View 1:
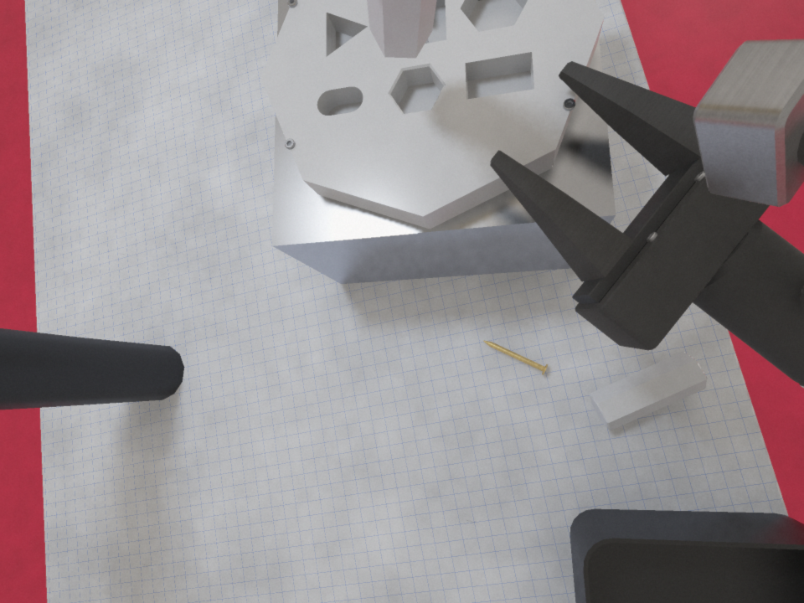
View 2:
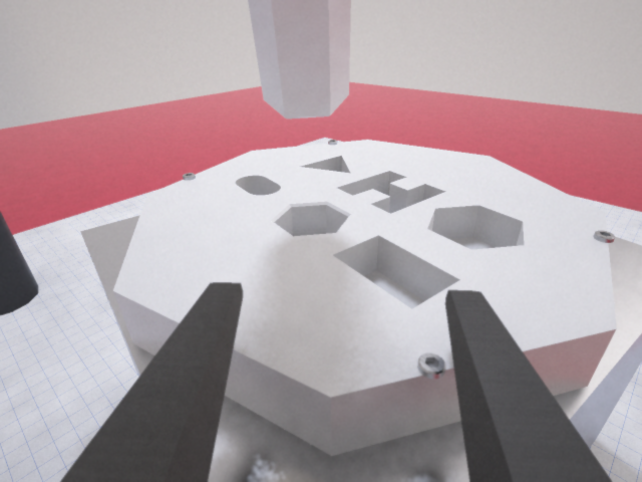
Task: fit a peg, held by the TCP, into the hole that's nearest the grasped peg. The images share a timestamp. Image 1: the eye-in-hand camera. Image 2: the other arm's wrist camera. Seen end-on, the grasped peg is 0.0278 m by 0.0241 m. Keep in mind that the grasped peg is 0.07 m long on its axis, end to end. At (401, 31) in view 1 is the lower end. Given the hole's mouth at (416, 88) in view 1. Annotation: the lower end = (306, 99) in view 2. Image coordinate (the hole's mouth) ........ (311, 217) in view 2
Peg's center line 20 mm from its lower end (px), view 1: (401, 3)
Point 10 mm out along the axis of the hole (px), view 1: (412, 77)
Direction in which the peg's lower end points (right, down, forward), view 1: [-0.02, -0.04, 1.00]
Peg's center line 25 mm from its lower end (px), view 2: (300, 14)
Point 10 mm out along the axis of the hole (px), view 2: (310, 193)
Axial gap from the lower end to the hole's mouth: 43.9 mm
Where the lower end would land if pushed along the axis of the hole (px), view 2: (311, 219)
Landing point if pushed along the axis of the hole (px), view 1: (419, 90)
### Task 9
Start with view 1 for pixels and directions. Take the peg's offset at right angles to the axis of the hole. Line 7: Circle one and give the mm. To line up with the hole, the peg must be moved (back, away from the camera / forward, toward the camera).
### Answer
Back, away from the camera, 1.5 mm
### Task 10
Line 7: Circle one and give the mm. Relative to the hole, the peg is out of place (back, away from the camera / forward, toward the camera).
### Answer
Forward, toward the camera, 1.5 mm
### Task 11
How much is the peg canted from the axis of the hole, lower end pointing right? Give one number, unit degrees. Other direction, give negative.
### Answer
-10
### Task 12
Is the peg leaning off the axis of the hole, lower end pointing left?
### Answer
Yes
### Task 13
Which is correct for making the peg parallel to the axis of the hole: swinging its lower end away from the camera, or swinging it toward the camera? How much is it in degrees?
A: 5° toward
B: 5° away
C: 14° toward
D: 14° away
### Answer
C
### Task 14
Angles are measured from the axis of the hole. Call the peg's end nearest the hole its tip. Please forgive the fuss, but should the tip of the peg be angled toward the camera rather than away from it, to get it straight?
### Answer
Yes
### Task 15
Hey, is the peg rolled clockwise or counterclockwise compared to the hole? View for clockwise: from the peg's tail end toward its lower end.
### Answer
Clockwise
